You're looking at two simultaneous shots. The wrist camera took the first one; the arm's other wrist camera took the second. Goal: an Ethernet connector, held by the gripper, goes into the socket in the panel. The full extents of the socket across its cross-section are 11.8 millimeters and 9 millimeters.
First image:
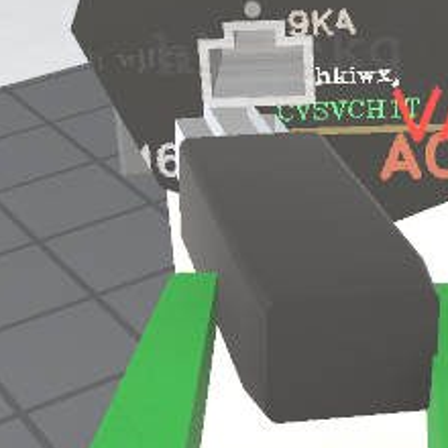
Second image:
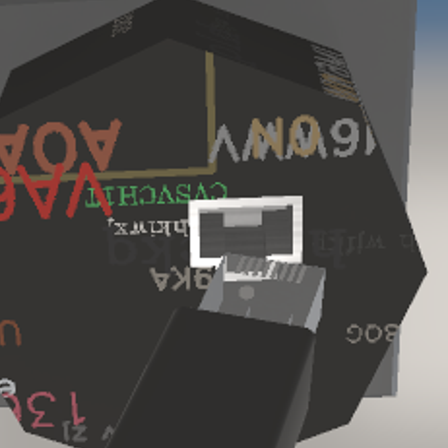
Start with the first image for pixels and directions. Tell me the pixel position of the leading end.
(225,143)
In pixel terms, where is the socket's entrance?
(257,72)
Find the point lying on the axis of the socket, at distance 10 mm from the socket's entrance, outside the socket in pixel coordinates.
(251,104)
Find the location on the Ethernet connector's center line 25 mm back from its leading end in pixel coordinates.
(269,218)
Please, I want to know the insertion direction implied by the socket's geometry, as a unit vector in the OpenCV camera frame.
[0.08, -0.46, 0.88]
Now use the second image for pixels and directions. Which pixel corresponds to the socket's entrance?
(245,231)
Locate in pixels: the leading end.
(273,283)
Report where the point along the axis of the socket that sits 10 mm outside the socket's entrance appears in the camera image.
(248,264)
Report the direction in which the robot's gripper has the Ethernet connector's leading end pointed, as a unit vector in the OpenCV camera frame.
[0.33, -0.60, 0.73]
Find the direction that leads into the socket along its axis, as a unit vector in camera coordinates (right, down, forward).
[0.08, -0.51, 0.86]
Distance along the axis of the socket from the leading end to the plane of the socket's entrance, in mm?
18.0 mm
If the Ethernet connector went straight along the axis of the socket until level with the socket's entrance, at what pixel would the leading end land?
(266,222)
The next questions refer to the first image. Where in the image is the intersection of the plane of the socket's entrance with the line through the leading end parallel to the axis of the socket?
(237,81)
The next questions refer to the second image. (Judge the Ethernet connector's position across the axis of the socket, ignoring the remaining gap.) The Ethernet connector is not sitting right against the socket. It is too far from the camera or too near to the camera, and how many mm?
Too near to the camera, by 1.0 mm.
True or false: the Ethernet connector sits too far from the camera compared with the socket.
False
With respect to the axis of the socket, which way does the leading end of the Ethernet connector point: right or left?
Right
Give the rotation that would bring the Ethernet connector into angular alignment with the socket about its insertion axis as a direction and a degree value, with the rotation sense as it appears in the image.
anticlockwise 4.4 deg
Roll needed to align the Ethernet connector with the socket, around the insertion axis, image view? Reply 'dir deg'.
ccw 4.4
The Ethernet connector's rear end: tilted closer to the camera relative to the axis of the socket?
No
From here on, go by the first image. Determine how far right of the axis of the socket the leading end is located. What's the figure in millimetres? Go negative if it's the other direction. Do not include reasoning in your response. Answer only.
-2.3
